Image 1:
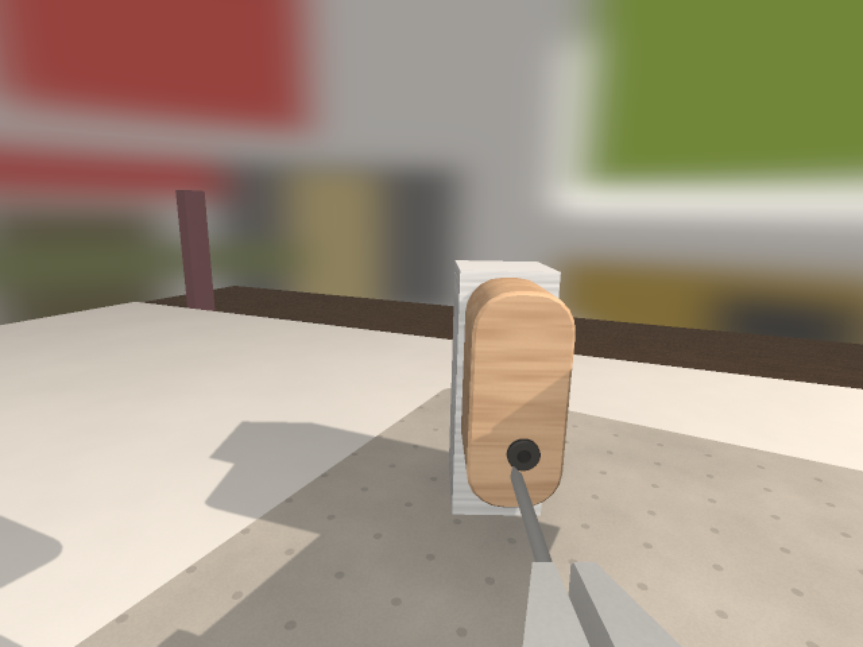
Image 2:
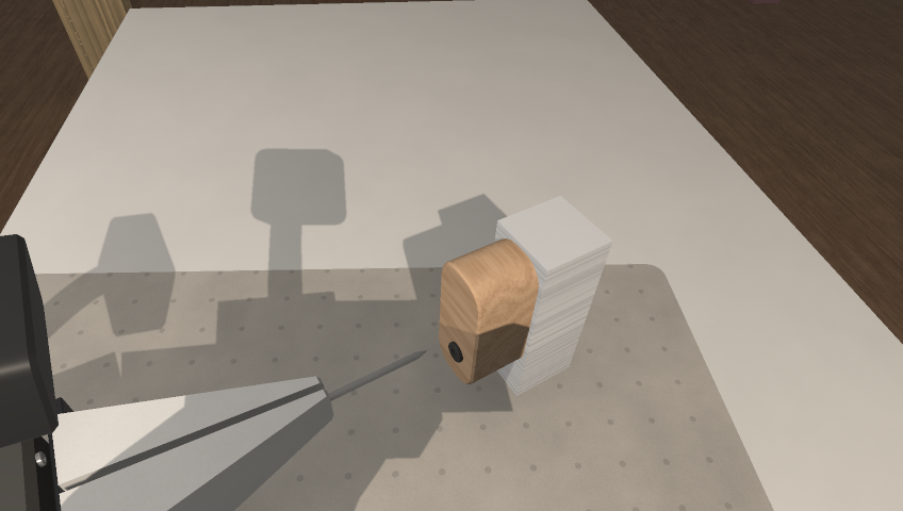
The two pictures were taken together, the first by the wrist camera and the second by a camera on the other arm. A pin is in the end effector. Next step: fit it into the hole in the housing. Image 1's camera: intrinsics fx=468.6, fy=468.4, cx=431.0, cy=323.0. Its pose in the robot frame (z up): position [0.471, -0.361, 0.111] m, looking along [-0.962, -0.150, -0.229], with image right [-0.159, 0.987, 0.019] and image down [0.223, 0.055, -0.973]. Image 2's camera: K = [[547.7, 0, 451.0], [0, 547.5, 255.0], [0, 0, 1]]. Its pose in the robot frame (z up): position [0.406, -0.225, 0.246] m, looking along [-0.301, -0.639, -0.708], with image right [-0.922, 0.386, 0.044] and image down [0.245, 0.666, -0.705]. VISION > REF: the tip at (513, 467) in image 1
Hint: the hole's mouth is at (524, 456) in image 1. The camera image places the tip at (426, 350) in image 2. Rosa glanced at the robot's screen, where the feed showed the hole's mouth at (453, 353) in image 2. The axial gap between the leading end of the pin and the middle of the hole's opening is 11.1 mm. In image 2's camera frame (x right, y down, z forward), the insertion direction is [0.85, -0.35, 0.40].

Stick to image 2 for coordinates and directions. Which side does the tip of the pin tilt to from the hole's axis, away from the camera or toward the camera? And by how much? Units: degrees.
0°
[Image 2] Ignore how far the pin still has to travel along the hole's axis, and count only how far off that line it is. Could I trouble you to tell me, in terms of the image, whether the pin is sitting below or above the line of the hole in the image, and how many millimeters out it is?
Above, 6.1 mm
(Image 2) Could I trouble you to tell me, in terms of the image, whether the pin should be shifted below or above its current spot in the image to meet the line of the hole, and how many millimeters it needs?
Below, 6.1 mm
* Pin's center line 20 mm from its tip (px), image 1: (528, 512)
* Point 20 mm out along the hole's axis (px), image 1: (539, 496)
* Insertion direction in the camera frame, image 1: [0.00, -0.23, 0.97]
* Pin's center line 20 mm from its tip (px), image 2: (385, 370)
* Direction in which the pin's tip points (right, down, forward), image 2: [0.85, -0.35, 0.40]
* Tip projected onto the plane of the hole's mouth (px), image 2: (447, 340)
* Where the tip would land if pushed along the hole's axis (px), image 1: (506, 447)
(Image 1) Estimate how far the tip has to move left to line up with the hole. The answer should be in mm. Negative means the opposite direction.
-3.9
